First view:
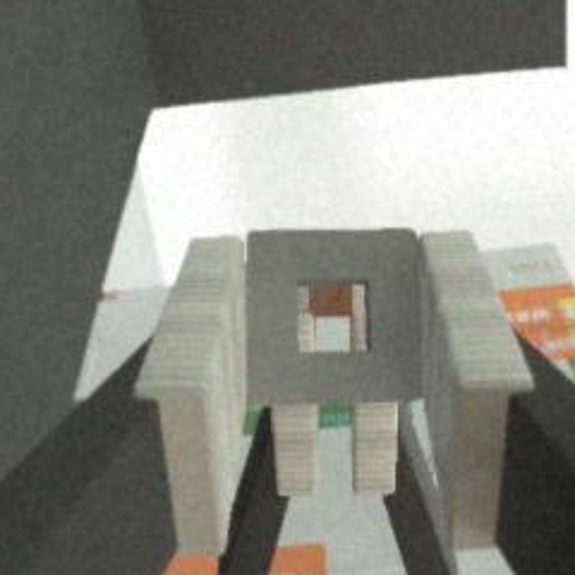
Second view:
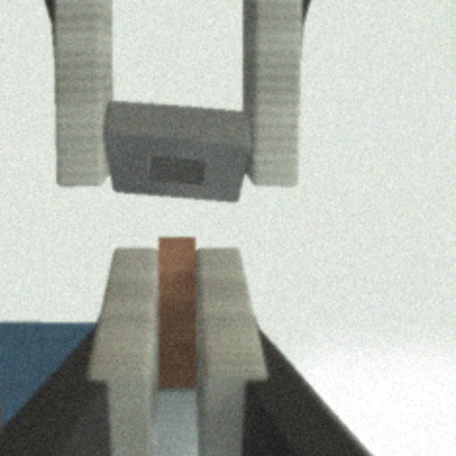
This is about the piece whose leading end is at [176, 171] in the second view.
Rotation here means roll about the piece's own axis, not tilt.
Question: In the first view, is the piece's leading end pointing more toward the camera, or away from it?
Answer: Away
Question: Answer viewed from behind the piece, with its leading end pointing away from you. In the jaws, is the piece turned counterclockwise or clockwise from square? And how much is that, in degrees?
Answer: 1° counterclockwise
